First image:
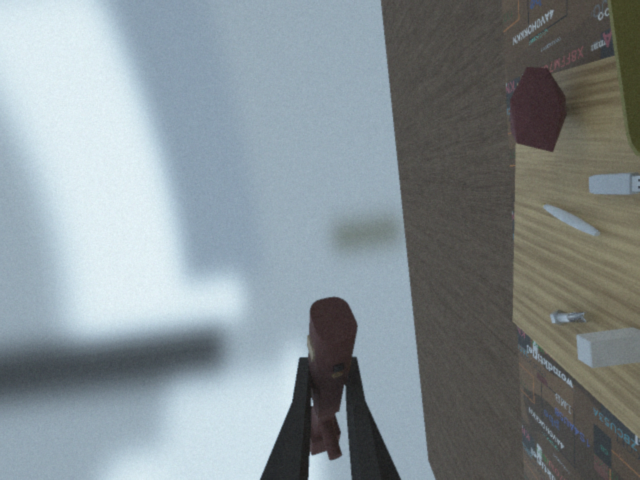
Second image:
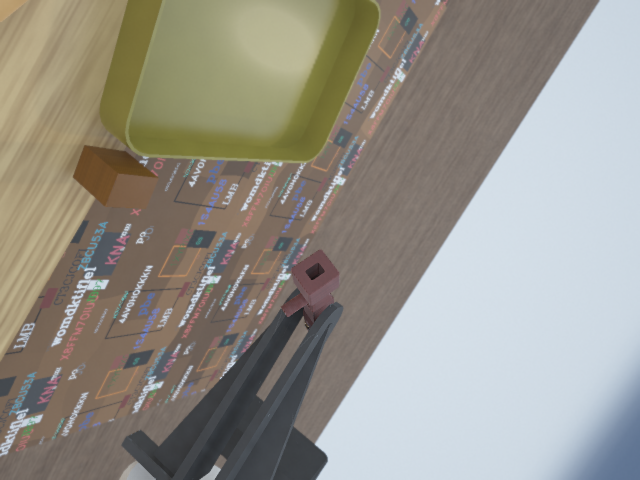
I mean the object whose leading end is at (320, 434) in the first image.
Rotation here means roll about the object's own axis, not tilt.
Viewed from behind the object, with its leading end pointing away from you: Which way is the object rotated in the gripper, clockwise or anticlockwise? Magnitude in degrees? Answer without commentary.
17° anticlockwise

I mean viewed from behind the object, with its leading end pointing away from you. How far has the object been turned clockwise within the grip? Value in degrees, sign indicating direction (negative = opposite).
-17

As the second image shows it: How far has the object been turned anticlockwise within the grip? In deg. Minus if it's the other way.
-17

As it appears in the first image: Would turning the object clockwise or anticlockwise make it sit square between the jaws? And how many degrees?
17° clockwise
